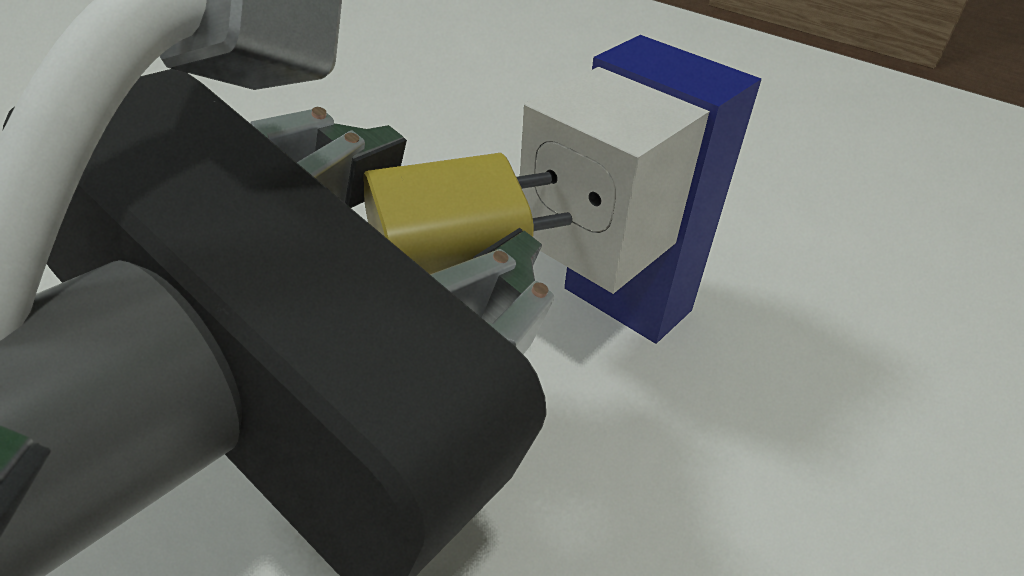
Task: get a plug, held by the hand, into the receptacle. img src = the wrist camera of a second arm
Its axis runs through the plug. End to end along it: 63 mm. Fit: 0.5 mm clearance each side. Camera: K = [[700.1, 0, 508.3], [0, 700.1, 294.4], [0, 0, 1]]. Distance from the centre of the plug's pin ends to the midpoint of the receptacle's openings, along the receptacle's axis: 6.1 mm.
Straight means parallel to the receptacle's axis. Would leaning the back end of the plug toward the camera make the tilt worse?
No
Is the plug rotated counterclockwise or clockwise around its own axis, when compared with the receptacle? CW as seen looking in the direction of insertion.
Clockwise
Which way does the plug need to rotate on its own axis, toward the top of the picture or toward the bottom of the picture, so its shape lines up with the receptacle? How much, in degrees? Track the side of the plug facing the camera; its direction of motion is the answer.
13° up
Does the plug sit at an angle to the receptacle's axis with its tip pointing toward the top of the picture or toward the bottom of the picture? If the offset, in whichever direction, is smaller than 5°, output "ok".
Down
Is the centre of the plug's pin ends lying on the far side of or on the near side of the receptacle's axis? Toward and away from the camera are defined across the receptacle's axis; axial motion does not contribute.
Far side
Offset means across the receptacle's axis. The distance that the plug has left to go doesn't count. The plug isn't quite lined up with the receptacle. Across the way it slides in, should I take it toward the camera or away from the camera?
toward
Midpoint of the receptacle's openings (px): [572, 187]
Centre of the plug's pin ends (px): [560, 197]
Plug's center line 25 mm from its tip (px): [490, 209]
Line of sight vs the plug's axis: 67°
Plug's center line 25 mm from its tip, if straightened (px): [510, 228]
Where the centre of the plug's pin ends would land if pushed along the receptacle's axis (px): [571, 190]
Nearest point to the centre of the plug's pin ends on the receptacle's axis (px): [561, 194]
